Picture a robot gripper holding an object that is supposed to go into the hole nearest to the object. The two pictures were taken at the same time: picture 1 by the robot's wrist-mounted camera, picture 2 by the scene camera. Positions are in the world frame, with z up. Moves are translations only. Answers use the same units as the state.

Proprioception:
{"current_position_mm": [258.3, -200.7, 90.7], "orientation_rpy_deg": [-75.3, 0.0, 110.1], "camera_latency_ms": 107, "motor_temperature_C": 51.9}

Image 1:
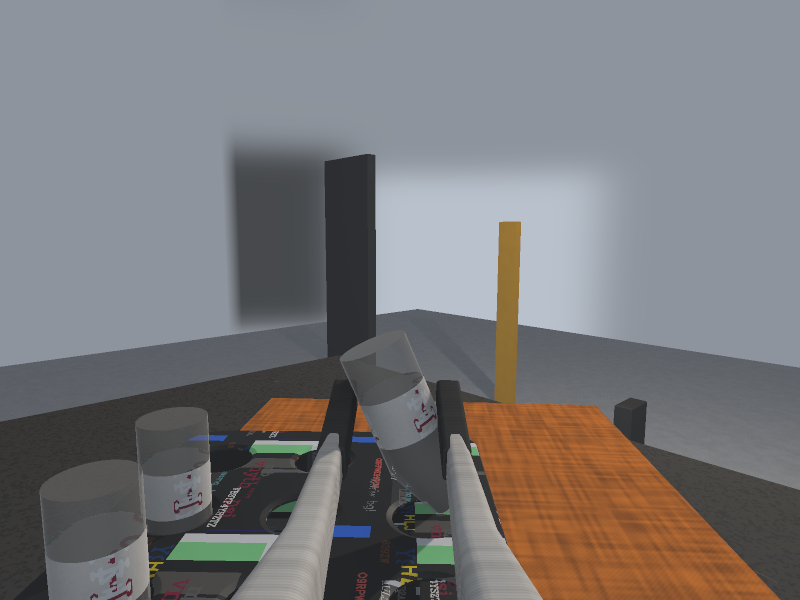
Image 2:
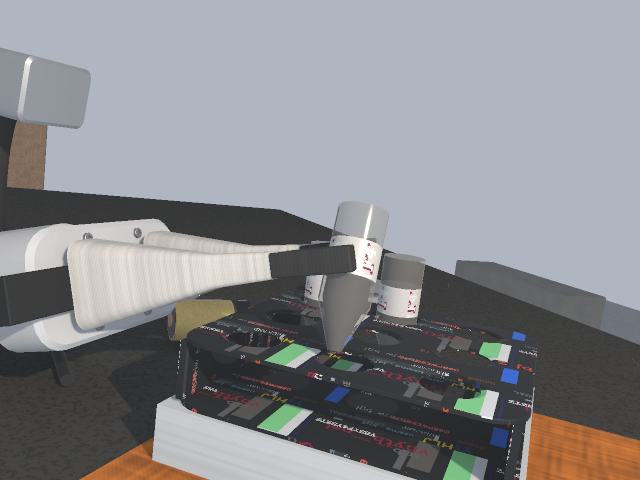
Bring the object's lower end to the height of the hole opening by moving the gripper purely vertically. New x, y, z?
[258.3, -200.7, 86.9]
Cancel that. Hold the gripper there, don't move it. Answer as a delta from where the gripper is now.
[0.0, 0.0, 0.0]
